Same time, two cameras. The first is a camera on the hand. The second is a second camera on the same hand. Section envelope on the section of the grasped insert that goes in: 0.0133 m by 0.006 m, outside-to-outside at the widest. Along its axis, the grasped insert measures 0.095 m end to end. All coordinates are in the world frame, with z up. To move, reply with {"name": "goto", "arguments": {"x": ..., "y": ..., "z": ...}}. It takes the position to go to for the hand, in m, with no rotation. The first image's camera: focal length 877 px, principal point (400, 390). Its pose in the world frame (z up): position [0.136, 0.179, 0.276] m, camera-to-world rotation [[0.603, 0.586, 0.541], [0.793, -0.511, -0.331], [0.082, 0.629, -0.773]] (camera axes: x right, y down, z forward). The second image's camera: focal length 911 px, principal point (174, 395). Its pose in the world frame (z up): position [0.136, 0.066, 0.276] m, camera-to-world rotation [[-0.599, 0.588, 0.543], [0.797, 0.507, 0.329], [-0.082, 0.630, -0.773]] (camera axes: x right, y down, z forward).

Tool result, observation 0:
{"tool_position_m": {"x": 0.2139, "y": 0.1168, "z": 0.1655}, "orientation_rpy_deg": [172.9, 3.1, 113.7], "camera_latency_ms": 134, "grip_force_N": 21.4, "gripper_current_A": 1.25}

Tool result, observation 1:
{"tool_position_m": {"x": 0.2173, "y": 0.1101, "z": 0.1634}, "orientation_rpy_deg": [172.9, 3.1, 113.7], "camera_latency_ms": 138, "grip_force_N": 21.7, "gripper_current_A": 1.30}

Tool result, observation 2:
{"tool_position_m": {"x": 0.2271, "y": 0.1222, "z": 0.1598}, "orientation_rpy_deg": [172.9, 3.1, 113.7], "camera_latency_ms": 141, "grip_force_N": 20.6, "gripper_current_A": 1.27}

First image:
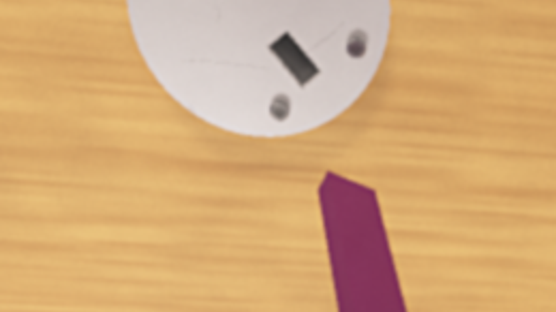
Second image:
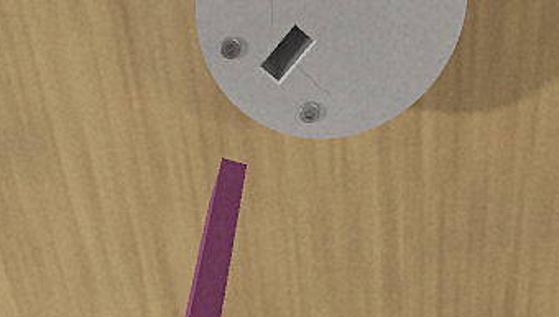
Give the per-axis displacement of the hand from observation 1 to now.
{"x": 0.0098, "y": 0.0121, "z": -0.0036}
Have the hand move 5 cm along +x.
{"name": "goto", "arguments": {"x": 0.2771, "y": 0.1222, "z": 0.1598}}
